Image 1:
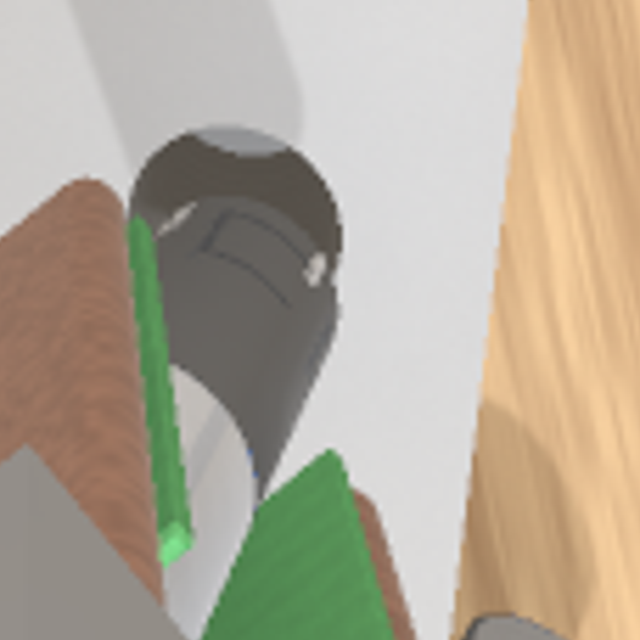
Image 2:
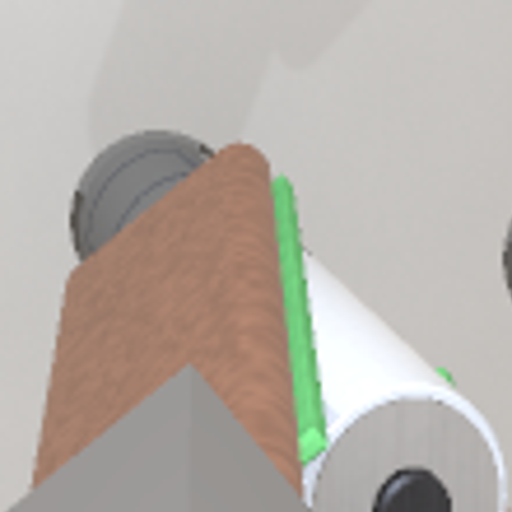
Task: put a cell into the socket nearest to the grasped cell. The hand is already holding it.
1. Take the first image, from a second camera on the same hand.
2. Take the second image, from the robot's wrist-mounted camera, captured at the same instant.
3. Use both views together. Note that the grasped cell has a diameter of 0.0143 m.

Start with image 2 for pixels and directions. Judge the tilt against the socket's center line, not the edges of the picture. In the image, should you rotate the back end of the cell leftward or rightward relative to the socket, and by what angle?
Leftward, 11°
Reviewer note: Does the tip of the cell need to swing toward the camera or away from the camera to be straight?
The tip needs to swing 6° away from the camera.
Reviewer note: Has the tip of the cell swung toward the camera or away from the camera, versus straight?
The tip has swung 6° toward the camera.
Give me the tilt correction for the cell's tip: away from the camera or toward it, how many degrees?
Away from the camera, 6°
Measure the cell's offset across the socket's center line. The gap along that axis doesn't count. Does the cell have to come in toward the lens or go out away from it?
out
